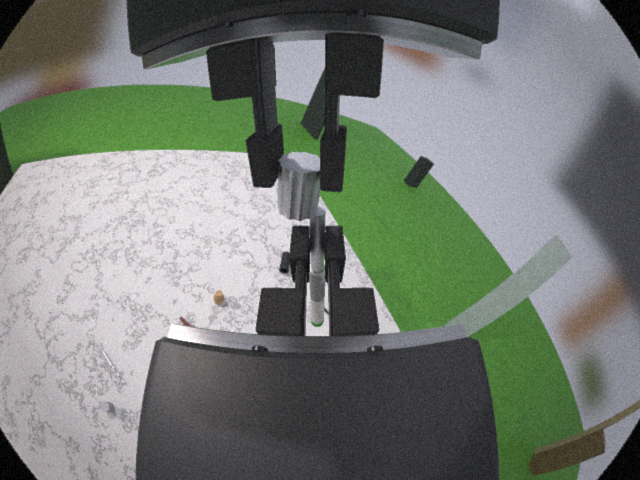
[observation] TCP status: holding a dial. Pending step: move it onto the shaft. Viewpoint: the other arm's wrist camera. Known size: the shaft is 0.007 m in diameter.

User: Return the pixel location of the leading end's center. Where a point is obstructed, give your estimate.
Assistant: (297, 207)
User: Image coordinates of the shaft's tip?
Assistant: (317, 210)
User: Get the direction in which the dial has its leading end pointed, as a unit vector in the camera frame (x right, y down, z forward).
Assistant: [-0.12, 0.68, 0.72]
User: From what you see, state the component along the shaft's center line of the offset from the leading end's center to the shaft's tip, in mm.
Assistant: 1.3 mm
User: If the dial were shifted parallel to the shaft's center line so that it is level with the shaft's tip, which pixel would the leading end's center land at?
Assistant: (297, 210)
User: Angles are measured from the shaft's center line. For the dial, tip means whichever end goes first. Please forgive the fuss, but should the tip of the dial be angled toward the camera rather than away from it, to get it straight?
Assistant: Yes
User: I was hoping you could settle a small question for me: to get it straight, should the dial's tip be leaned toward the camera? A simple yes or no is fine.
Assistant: Yes
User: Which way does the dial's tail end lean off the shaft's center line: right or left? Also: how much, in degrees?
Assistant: right, 7 degrees
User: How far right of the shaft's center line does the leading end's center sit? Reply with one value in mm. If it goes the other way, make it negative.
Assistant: -8.2
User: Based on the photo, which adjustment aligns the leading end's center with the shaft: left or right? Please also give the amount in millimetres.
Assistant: right, 8.2 mm
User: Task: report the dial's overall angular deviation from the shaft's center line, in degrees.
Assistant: 8 degrees
